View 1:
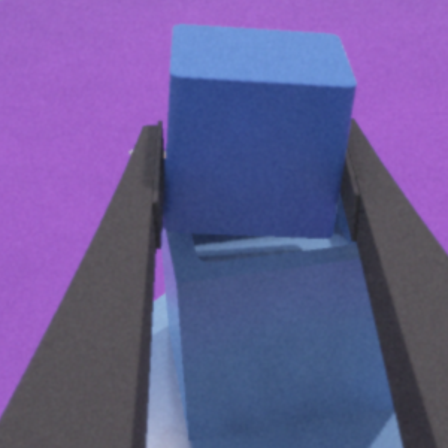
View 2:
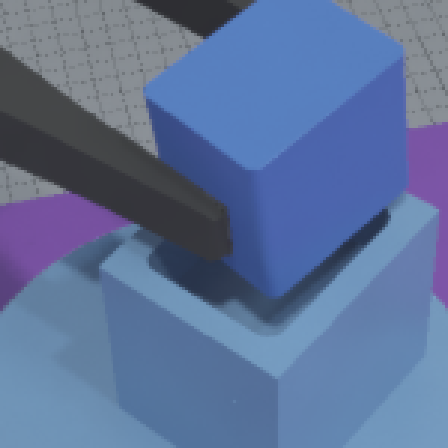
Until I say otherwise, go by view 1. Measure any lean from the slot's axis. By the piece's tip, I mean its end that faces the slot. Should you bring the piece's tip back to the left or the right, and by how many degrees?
The right, 6.4°
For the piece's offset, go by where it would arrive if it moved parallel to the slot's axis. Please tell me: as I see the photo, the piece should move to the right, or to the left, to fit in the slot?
To the right
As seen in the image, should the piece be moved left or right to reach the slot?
Right
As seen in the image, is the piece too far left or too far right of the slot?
Too far left
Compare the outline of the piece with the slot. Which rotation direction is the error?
Clockwise
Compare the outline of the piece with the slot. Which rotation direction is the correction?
Counterclockwise
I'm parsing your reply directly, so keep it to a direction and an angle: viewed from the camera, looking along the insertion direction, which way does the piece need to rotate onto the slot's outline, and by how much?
counterclockwise 8.1°
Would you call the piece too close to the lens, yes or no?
Yes
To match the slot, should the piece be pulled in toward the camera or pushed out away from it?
Pushed out
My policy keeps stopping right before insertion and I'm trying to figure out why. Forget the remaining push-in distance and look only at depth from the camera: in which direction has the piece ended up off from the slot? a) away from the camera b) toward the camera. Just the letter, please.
b
